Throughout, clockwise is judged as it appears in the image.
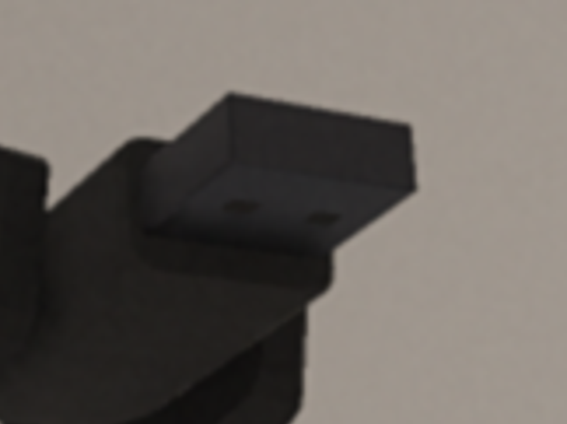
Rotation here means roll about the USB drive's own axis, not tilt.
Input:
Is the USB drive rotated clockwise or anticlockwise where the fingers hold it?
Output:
Anticlockwise
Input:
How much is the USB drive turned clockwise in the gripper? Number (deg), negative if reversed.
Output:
-8
